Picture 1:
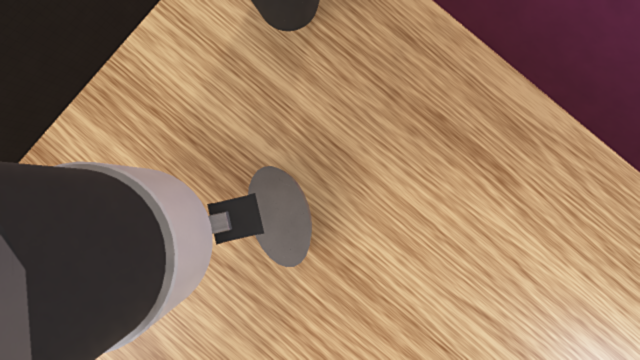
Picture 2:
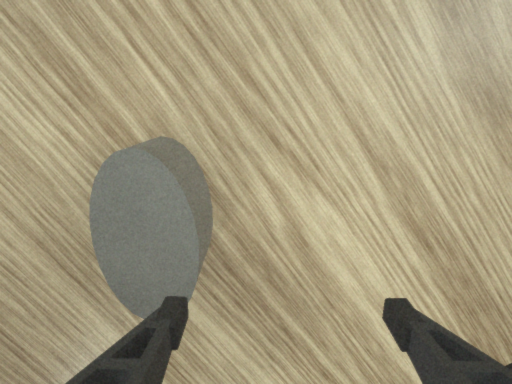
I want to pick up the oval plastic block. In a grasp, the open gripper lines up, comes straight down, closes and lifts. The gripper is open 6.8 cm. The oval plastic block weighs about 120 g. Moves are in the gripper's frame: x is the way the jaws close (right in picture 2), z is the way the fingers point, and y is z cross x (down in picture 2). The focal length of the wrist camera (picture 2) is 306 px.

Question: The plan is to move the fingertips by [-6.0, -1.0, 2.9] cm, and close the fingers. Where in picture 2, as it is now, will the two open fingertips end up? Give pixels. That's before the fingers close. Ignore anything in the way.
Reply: [64, 243] and [221, 244]

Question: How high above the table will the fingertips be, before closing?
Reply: 4.8 cm

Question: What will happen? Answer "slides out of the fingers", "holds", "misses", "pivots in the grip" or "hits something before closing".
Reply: misses

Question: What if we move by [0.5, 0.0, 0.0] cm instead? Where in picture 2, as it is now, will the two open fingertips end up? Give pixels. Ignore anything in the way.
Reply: [202, 307] and [396, 308]

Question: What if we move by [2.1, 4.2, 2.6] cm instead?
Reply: [249, 348] and [394, 350]

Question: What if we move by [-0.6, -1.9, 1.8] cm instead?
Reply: [180, 234] and [355, 235]

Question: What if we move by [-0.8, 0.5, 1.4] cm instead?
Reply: [177, 293] and [348, 294]

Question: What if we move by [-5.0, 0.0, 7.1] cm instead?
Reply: [129, 226] and [247, 227]

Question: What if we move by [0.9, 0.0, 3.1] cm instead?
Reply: [224, 262] and [376, 263]
